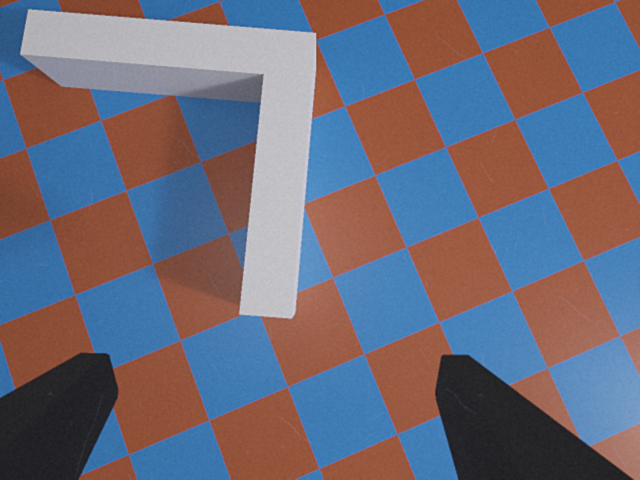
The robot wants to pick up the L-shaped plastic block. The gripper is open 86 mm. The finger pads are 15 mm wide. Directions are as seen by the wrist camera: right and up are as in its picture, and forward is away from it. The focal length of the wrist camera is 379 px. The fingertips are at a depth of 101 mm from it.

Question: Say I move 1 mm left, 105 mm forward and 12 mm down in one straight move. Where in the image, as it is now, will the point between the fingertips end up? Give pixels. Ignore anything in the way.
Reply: [296, 327]

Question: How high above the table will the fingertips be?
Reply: -15 mm

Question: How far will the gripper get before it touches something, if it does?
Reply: About 88 mm

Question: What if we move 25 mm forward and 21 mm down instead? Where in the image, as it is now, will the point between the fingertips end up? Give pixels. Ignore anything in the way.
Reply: [285, 408]

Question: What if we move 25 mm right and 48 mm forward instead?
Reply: [353, 330]

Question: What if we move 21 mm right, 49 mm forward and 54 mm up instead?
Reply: [344, 192]

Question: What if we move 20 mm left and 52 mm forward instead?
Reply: [240, 328]

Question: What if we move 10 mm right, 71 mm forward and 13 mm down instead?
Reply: [317, 347]
